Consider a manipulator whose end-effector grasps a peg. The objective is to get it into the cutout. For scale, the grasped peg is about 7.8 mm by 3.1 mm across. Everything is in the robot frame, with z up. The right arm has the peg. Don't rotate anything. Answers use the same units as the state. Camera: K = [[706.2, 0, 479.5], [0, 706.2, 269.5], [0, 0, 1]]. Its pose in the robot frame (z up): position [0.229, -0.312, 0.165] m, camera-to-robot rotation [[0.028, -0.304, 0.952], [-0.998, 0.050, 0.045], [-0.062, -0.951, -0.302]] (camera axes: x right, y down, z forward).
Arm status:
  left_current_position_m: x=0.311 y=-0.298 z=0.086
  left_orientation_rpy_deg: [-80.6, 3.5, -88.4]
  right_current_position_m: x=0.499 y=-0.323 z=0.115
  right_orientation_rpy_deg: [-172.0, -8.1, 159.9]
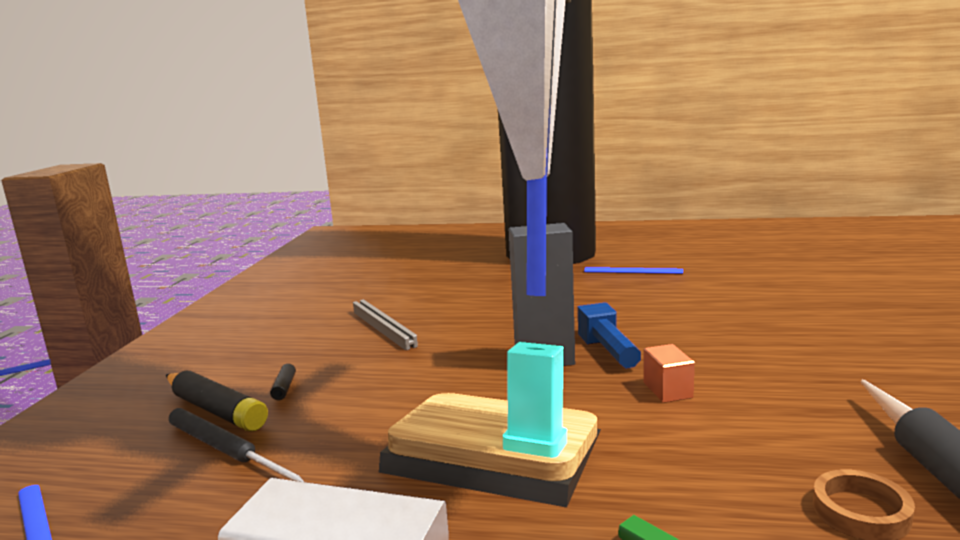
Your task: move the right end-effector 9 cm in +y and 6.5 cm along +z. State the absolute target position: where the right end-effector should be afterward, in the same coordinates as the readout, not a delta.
x=0.499 y=-0.233 z=0.180
